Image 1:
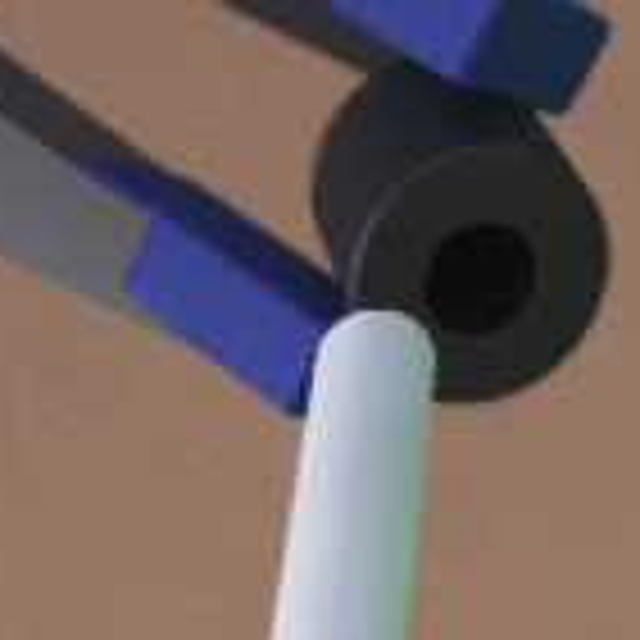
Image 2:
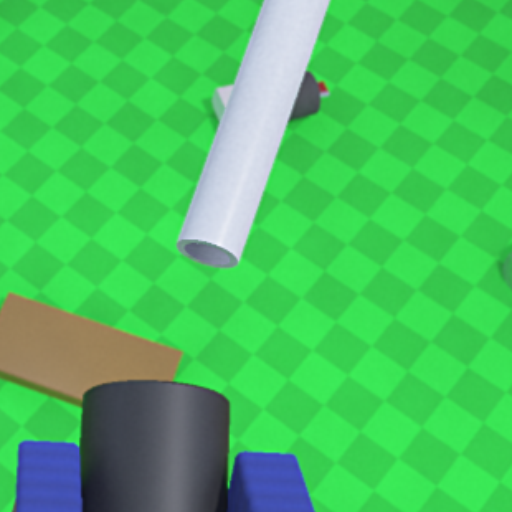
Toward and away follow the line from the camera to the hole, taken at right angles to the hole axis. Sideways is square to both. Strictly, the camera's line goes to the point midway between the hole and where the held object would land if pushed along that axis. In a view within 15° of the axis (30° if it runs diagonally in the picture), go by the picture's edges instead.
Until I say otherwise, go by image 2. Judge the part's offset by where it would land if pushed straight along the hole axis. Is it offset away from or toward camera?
Toward

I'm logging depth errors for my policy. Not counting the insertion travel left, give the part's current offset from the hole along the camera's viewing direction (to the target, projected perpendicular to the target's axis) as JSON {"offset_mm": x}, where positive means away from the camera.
{"offset_mm": -8.4}

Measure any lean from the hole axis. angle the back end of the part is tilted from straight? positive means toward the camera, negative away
+2°

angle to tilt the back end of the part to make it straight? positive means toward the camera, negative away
-2°

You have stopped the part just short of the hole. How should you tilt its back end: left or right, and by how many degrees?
Left, 16°

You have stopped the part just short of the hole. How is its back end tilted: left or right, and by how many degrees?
Right, 16°

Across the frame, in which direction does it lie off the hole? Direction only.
right
